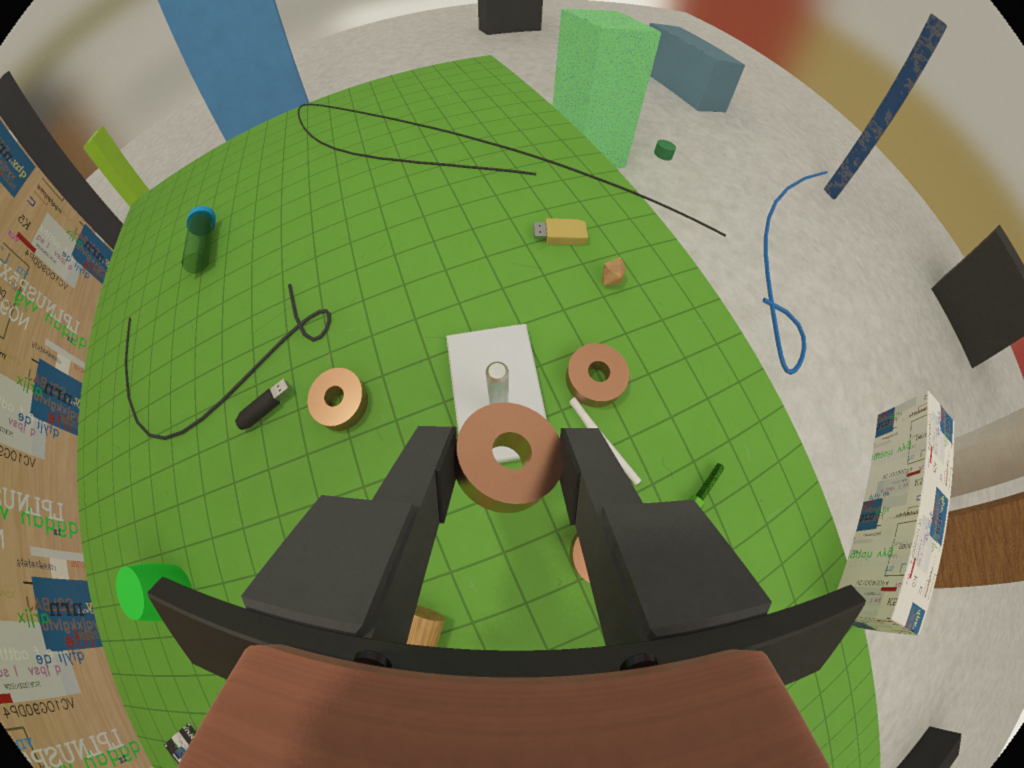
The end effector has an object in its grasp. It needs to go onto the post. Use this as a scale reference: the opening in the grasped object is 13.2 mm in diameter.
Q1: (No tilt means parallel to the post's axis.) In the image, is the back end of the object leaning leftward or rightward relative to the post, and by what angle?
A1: Rightward, 15°
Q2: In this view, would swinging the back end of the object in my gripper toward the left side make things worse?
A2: No
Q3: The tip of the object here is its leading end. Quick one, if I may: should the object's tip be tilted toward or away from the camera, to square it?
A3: Away
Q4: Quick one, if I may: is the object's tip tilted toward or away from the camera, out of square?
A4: Toward
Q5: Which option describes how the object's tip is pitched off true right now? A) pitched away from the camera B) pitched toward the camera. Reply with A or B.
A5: B
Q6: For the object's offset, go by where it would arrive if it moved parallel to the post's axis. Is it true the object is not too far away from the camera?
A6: Yes
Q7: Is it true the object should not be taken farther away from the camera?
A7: No
